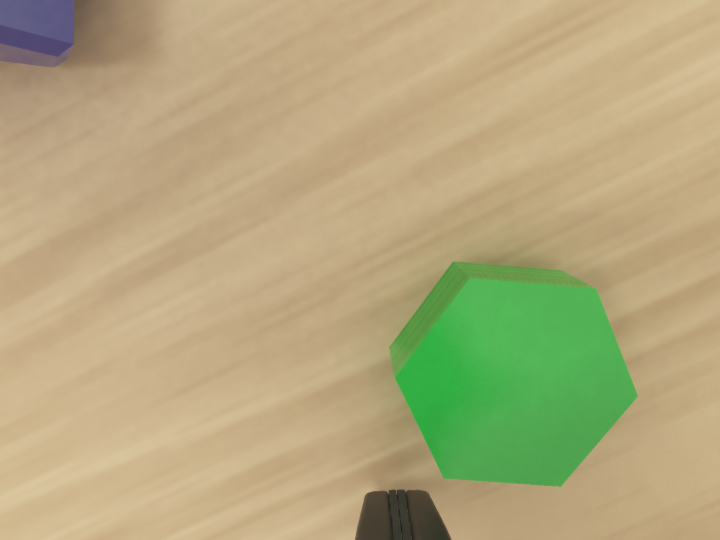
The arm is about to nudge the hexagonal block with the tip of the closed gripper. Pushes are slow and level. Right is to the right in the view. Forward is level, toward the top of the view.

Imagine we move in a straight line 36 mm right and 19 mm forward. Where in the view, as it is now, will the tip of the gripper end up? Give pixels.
[520, 437]

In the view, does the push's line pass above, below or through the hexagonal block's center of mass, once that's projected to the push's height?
Below it

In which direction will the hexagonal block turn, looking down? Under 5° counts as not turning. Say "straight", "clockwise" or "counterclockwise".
counterclockwise

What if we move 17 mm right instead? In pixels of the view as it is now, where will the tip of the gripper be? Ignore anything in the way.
[453, 496]
